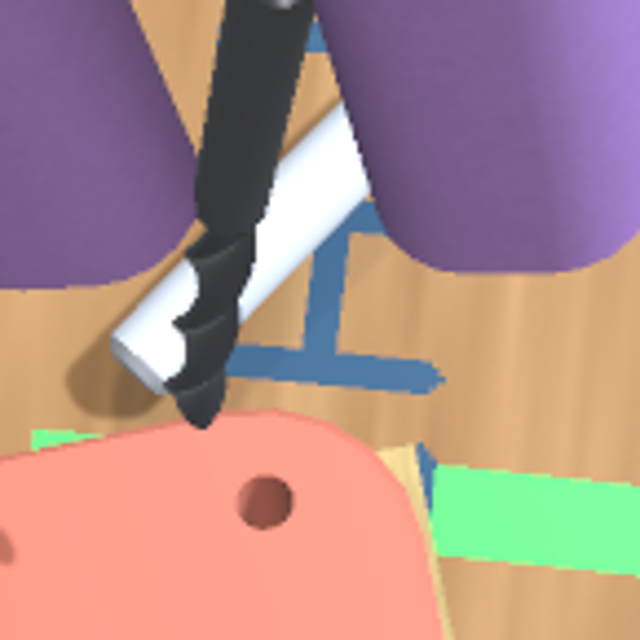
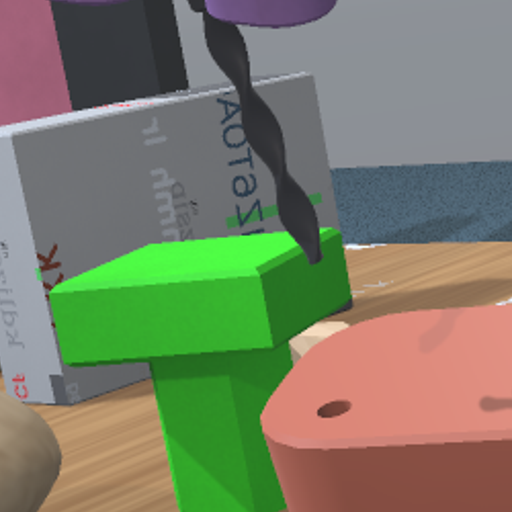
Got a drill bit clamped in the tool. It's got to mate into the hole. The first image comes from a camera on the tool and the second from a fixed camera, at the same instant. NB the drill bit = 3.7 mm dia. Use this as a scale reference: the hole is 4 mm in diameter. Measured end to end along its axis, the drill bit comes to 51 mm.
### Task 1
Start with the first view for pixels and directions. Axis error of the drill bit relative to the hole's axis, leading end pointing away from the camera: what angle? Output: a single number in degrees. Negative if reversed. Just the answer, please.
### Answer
+4
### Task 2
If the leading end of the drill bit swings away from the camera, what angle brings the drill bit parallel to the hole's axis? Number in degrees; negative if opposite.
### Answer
-4
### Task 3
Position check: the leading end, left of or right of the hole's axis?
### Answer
left
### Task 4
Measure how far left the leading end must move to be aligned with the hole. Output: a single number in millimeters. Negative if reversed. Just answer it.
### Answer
-3.1
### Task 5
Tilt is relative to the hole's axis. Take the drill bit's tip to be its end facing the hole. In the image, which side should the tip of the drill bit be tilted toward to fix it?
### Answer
Right
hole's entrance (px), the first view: [264, 502]
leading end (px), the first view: [191, 404]
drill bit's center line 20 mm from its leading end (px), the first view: [216, 269]
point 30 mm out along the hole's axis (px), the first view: [226, 313]
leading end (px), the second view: [316, 259]
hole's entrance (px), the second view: [334, 408]
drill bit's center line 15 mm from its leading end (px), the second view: [260, 126]
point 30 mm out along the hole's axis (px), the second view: [258, 157]
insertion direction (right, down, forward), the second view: [0.17, 0.85, 0.49]
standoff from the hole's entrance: 18.2 mm
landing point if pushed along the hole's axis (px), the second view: [360, 408]
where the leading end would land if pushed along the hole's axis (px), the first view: [218, 509]
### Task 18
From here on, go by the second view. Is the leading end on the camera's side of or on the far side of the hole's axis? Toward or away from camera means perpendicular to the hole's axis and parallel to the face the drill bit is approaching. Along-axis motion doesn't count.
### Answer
camera's side
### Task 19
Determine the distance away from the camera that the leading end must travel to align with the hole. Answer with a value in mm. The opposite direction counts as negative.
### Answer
+1.6
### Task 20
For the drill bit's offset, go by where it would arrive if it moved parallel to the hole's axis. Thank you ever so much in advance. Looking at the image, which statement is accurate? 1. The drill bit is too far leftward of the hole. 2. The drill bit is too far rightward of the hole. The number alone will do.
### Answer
2
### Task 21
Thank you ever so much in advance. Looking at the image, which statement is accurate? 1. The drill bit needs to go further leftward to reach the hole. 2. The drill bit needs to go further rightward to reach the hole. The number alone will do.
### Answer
1
